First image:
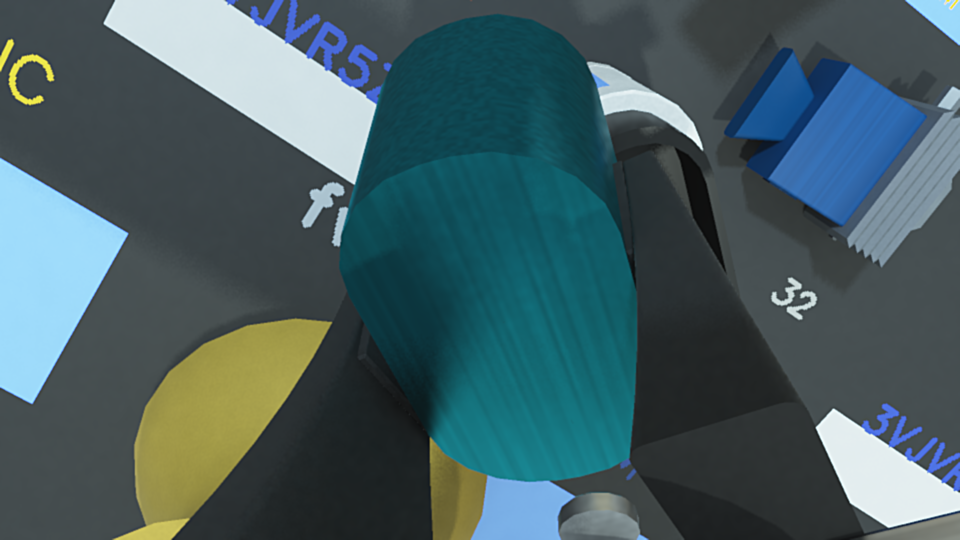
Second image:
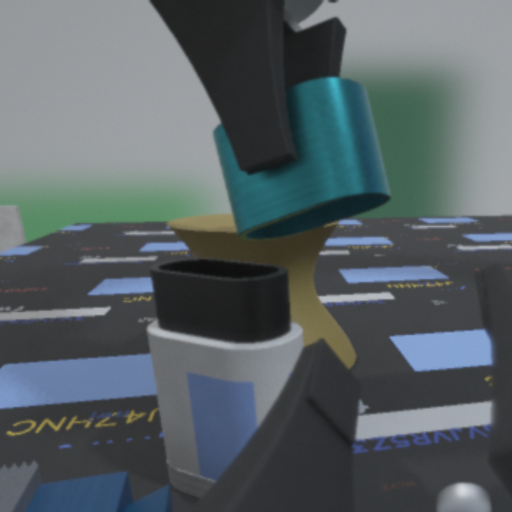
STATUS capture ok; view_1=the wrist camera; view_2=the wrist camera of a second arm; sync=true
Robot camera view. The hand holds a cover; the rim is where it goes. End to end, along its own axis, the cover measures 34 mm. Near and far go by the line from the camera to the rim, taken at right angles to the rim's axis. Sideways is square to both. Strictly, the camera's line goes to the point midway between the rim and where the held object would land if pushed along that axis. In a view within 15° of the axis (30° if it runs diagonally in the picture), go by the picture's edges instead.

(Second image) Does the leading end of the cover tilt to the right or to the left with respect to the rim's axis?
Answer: Right

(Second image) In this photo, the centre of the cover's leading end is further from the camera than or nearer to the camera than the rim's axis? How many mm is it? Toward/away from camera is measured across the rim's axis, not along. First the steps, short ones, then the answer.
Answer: The second image: leading end at x=313, y=219, rim at x=218, y=268
The first image: leading end at x=514, y=185, rim at x=659, y=260
Let g be the gap along the axis, d the offset away from the second image's camera, and s the offset to the right in the second image
s ≈ 31.6 mm
In the second image it looks 14.4 mm out along the axis: 0.98 g + 0.19 d - 0.02 s = 14.4
In the first image it looks -11.4 mm across the axis (right is positive): -0.95 d - 0.32 s = -11.4
Solving: g = 15.1 mm, d = 1.4 mm
Answer: Further, 1.4 mm

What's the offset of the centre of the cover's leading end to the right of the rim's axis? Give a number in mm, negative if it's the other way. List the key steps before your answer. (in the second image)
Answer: Leading end at x=313, y=219, rim at x=218, y=268
Gap along the axis ≈ 15.0 mm
Pushed straight on, it lands at x=315, y=263
Its miss has a component of 96.9 px to the right
Scale that way ≈ 3.07 px/mm
Offset = 96.9 / 3.07 = 31.6 mm
Answer: 31.6

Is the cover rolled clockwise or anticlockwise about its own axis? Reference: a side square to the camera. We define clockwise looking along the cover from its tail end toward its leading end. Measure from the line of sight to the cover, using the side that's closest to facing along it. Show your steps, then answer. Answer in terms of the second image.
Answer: Across its leading end, its midline runs from x=251, y=240 to x=385, y=194
Square to the camera, that would run from x=232, y=236 to x=392, y=202
So it's rolled about 31° clockwise
Answer: Clockwise

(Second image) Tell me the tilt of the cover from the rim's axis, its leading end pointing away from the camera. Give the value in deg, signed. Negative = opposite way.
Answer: -19

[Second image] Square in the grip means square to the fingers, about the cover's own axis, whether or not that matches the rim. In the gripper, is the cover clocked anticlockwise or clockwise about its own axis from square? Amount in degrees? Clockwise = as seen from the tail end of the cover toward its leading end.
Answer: Clockwise, 11°

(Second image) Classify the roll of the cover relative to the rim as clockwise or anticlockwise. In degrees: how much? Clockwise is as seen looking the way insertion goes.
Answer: Anticlockwise, 1°

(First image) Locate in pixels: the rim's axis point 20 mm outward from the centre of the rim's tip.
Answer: x=687, y=302

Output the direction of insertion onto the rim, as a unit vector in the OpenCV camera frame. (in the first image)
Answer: [-0.02, -0.33, 0.94]

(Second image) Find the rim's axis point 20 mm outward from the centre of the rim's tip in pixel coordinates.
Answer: x=212, y=204

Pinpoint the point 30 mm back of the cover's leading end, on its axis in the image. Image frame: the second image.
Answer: x=292, y=129

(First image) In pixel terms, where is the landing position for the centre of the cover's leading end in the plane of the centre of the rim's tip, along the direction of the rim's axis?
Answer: x=510, y=165

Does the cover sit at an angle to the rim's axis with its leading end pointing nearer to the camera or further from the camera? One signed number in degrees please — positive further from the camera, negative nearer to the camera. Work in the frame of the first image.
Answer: -17

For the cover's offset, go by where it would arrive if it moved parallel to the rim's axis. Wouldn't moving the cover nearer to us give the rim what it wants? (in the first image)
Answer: No

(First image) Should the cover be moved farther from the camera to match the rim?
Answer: Yes
